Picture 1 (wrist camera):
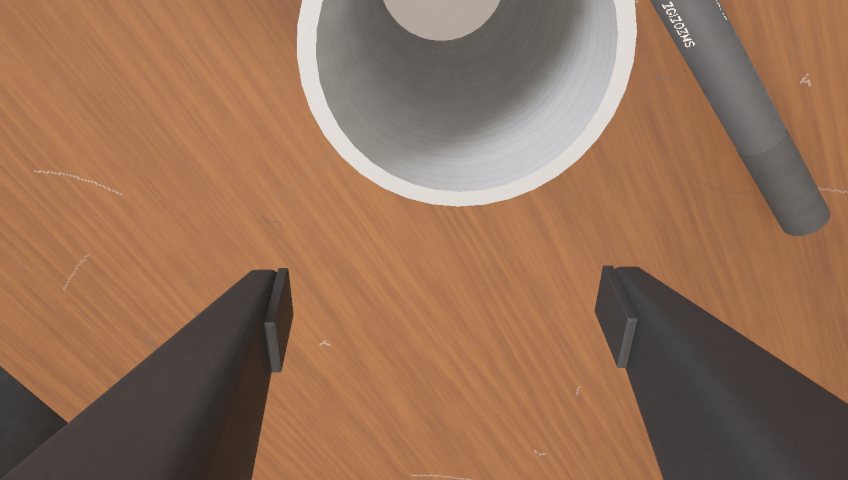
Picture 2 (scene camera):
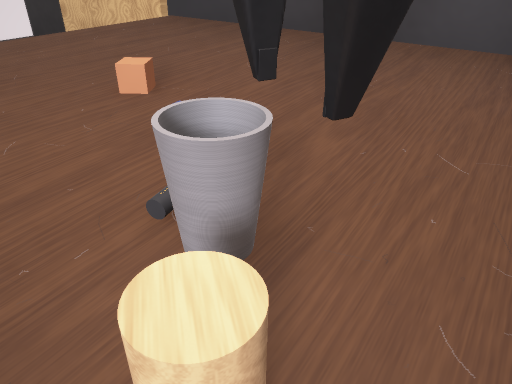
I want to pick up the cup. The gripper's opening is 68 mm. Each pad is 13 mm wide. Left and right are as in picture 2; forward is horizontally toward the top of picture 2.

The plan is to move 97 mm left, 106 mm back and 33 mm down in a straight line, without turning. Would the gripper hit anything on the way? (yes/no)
yes
